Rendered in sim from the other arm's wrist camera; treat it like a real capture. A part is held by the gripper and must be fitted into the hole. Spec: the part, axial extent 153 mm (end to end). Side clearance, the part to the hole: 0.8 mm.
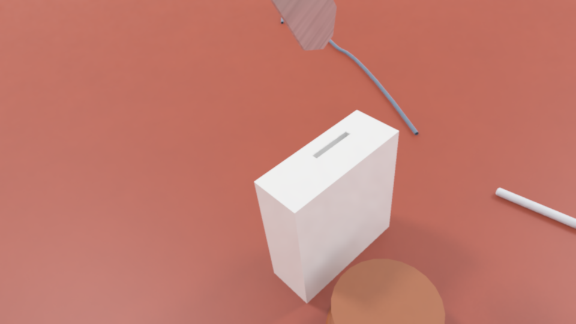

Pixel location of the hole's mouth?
(331, 144)
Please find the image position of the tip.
(327, 42)
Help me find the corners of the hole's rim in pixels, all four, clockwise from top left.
(312, 155), (345, 131), (350, 133), (316, 158)
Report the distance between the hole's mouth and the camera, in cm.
19.8 cm
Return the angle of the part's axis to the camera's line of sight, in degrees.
48
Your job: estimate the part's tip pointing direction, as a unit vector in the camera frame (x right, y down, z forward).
[0.45, 0.45, 0.77]
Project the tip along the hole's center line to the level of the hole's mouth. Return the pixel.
(331, 140)
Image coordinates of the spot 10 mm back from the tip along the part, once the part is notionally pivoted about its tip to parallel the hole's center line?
(326, 17)
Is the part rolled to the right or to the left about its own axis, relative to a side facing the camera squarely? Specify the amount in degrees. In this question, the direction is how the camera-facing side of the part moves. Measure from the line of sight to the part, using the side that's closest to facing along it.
33 degrees right
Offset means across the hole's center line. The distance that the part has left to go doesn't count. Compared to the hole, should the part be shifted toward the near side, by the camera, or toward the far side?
Toward the near side, 3 mm.
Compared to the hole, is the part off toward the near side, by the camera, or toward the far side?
Toward the far side, 3 mm.
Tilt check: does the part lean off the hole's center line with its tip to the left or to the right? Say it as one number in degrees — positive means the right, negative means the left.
20
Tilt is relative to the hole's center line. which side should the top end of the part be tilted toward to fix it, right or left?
right
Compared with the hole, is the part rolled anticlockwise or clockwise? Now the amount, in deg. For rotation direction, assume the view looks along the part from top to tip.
3 degrees anticlockwise
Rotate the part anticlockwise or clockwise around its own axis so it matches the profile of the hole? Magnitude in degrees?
3 degrees clockwise
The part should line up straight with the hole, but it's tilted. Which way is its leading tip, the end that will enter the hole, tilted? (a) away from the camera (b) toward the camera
a
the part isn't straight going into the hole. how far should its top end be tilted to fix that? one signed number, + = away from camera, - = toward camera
+18°
